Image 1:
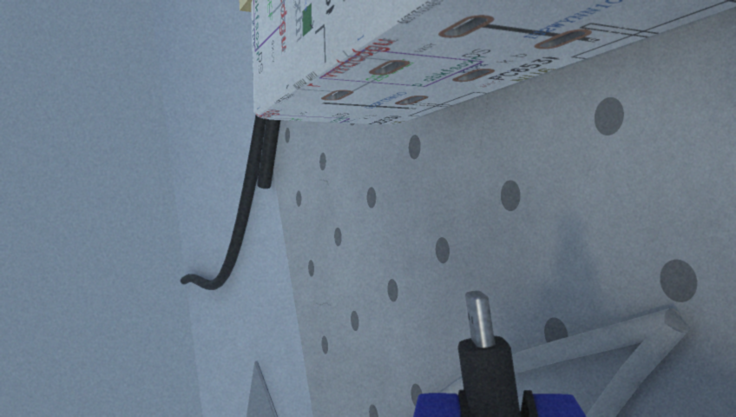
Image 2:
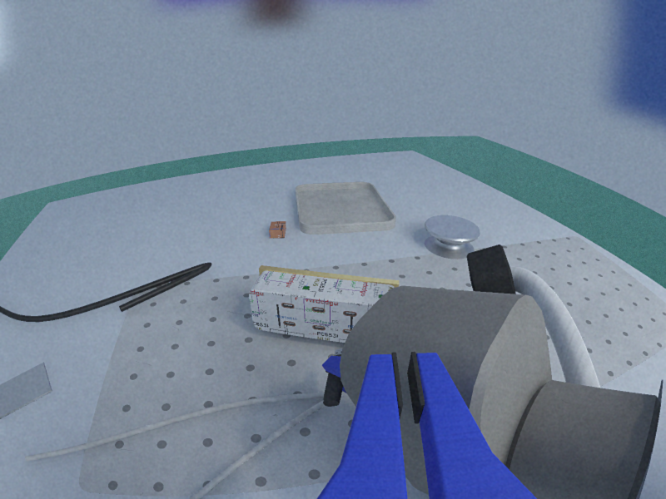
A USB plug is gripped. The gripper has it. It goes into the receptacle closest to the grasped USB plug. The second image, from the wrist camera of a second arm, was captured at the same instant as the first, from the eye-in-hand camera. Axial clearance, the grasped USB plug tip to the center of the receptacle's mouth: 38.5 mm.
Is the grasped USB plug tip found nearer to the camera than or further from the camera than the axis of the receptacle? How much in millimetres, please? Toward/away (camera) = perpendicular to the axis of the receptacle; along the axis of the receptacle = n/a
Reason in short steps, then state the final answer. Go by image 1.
Image 1: tip at (476, 293), receptacle at (465, 26)
Image 2: tip at (340, 349), receptacle at (349, 313)
Let g be the gap along the axis, d the offset away from image 1's camera, and s the offset to the right in image 1
s ≈ 0.0 mm
In image 1 it looks 36.7 mm out along the axis: 0.95 g + 0.3 d = 36.7
In image 2 it looks 0.0 mm across the axis (right is positive): -0.72 d + 0.69 s = 0.0
Solving: g = 38.6 mm, d = 0.0 mm
Final answer: 0.0 mm

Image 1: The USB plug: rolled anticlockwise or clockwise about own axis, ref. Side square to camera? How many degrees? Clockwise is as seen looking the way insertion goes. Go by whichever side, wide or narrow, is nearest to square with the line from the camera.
clockwise, 7 degrees

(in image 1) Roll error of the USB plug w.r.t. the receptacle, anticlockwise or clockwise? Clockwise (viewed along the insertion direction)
anticlockwise
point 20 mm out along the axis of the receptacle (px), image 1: (470, 164)
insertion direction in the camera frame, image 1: [-0.03, -1.00, 0.04]
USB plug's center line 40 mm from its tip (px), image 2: (331, 400)
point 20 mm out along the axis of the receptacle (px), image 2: (345, 331)
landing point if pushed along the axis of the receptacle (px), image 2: (349, 313)
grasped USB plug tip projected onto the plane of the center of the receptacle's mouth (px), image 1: (465, 26)

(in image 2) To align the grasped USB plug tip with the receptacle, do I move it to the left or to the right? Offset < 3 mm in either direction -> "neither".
neither

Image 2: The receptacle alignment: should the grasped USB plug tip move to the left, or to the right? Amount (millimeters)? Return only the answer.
0.0 mm
